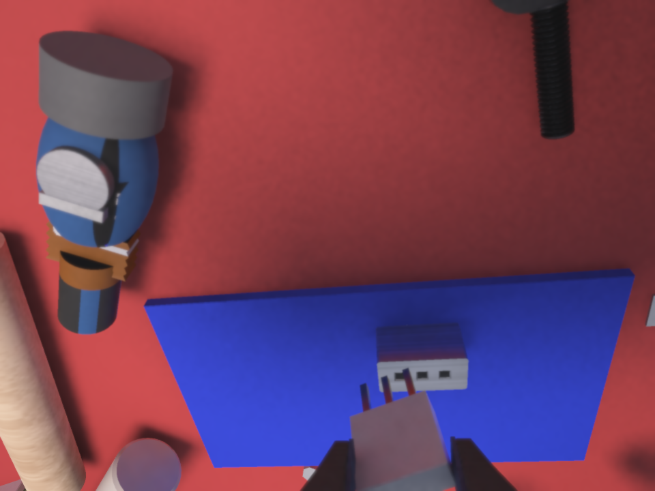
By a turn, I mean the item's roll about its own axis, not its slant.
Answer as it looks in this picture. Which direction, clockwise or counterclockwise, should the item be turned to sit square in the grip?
Clockwise

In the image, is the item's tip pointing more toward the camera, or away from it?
Away
